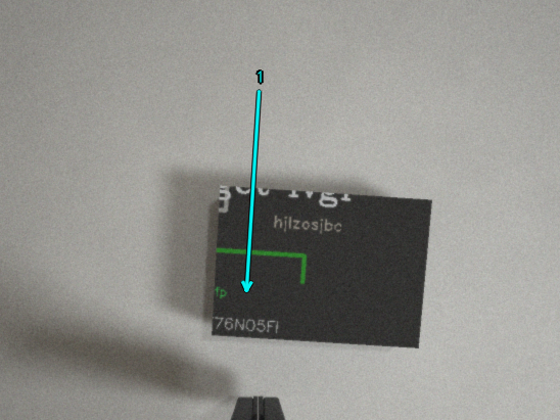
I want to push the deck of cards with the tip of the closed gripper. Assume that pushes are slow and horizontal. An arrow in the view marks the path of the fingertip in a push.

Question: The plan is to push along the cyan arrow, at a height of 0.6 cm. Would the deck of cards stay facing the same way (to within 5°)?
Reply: No
